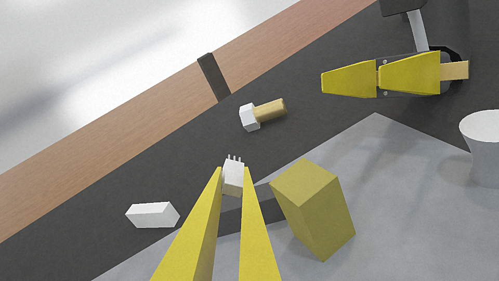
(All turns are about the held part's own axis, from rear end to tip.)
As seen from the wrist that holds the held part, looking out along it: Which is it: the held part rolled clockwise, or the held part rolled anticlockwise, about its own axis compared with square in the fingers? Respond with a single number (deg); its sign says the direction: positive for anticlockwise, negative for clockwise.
-19
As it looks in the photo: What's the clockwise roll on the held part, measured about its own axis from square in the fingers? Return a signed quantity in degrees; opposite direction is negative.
19
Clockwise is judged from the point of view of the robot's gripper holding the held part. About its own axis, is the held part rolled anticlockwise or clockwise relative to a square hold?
clockwise
